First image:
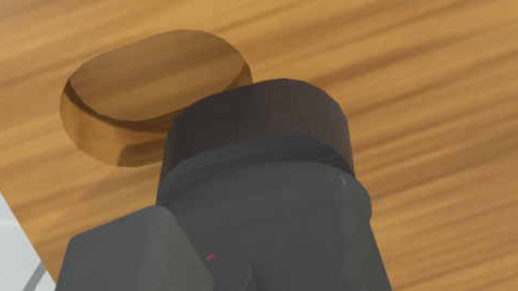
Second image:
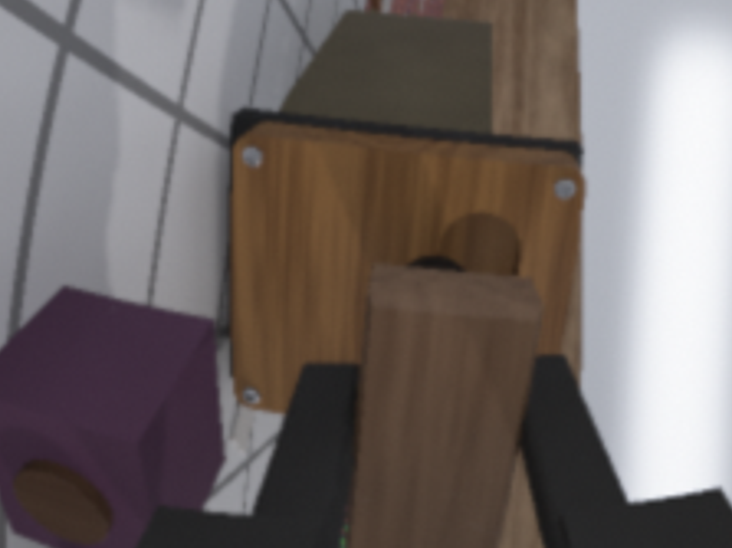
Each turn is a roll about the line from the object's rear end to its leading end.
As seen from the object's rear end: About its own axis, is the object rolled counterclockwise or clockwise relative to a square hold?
Clockwise
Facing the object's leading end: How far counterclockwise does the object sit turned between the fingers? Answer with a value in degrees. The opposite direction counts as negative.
8
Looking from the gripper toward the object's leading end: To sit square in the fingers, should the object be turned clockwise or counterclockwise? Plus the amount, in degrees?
Counterclockwise, 8 deg
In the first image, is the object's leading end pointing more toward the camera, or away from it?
Away
